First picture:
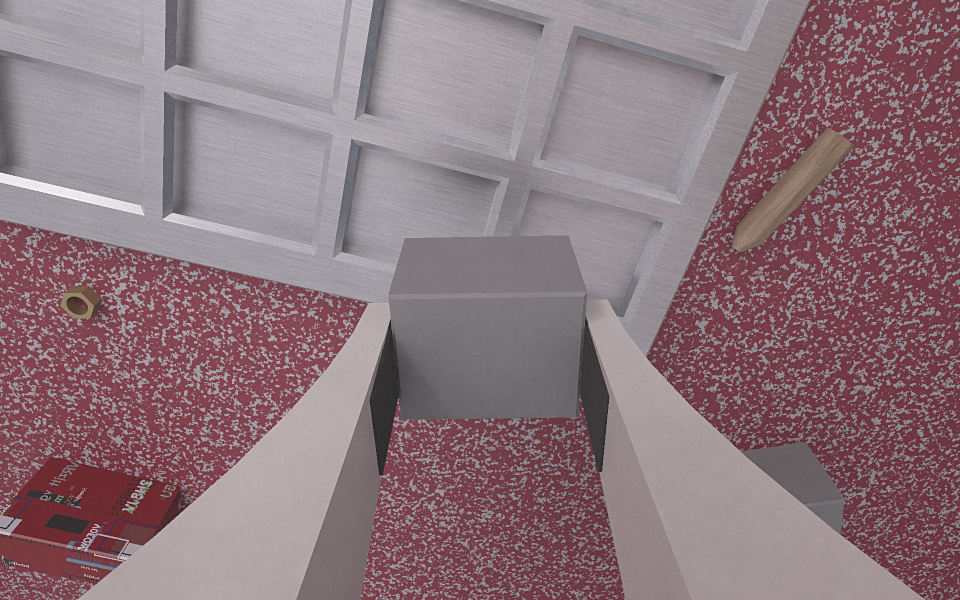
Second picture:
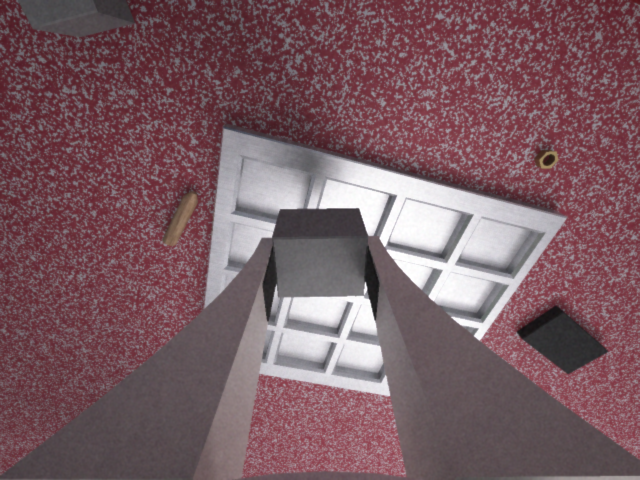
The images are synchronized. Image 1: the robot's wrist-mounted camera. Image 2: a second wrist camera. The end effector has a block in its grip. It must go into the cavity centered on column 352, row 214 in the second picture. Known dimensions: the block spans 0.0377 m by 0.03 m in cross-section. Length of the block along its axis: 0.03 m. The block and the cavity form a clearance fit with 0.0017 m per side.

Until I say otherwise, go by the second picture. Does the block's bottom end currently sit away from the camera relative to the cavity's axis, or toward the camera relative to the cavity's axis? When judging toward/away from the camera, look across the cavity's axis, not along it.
Toward
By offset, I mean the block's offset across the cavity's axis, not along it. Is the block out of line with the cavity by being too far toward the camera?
Yes
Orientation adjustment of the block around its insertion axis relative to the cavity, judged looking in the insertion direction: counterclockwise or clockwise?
clockwise
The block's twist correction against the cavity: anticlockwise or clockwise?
The twist correction is clockwise.
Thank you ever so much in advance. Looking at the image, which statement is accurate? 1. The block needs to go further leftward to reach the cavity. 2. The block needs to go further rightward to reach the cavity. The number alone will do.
2
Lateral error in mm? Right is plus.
-19.2 mm
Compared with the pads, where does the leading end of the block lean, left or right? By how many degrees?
0°
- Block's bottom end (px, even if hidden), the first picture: (487, 293)
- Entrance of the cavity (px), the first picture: (417, 220)
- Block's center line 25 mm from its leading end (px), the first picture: (488, 348)
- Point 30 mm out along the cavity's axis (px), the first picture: (406, 262)
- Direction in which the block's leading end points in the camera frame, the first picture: [0.00, -0.47, 0.88]
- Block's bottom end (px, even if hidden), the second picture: (320, 235)
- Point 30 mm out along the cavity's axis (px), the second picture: (358, 236)
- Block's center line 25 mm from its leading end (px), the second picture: (320, 263)
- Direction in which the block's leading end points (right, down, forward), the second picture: [0.00, -0.47, 0.88]
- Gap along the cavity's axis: 37.6 mm
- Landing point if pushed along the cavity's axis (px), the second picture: (319, 206)
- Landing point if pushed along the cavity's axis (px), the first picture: (486, 235)
